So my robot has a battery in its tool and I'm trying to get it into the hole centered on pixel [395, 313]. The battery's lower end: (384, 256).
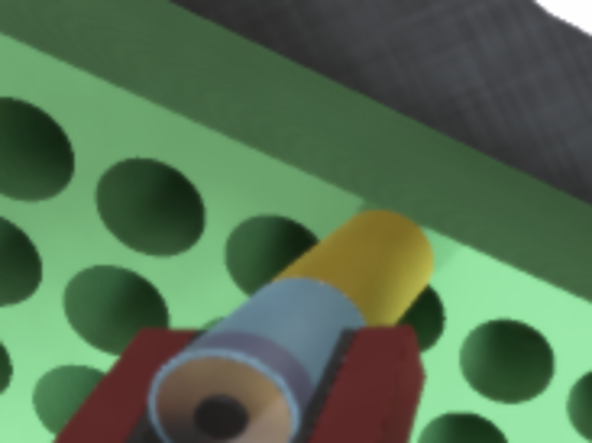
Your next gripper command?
Move the battery 12.6 mm toward the bottom of the picture. Then guide it straight in.
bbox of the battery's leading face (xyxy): [334, 209, 434, 300]
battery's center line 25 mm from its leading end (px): (336, 303)
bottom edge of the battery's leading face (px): (392, 301)
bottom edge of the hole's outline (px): (403, 357)
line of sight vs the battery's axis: 26 degrees
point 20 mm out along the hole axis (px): (361, 357)
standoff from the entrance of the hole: 1.8 mm
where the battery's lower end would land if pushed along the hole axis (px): (387, 252)
